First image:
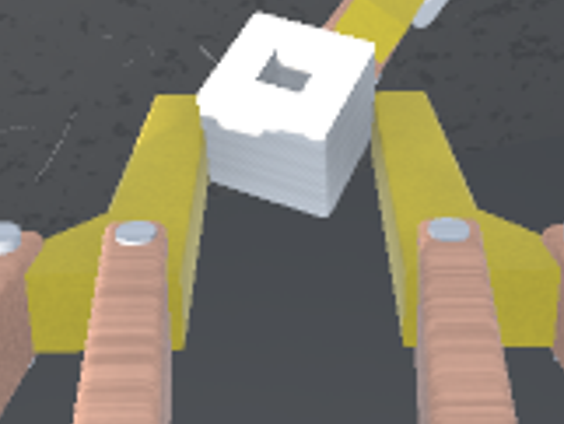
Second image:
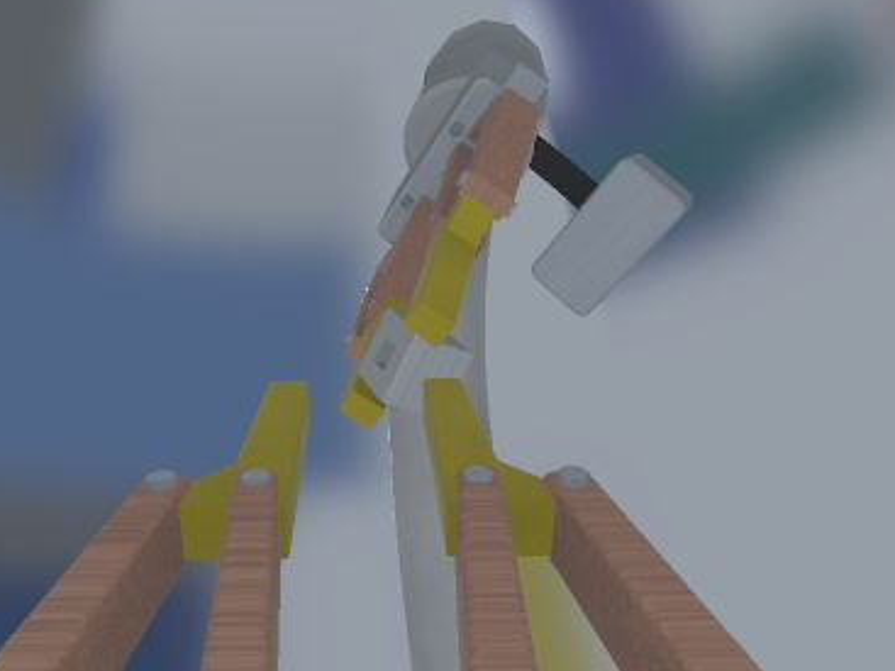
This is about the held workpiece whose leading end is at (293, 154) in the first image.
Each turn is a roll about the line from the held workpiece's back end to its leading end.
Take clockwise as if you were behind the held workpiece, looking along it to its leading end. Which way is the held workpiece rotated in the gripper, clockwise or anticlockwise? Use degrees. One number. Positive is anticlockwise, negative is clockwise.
-25
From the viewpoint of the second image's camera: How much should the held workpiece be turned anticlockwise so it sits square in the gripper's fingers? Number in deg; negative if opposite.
-25
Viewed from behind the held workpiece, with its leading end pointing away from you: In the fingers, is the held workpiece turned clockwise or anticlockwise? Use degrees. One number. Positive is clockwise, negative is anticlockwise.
25
